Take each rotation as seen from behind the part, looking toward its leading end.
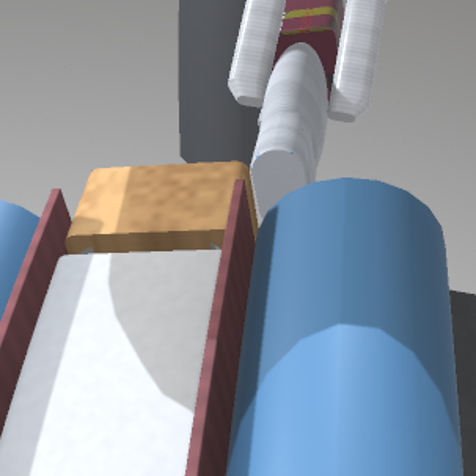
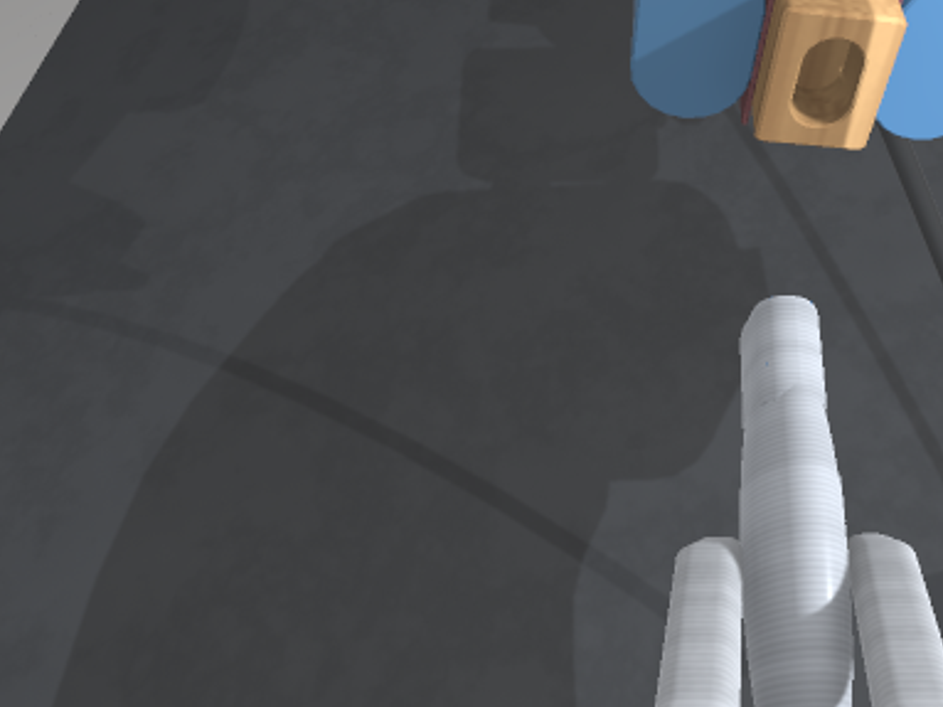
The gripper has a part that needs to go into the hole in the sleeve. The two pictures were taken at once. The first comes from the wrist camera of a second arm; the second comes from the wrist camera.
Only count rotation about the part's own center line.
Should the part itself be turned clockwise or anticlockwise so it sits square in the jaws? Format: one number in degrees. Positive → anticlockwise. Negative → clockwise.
17
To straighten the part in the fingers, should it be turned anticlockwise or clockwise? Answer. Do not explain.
Anticlockwise
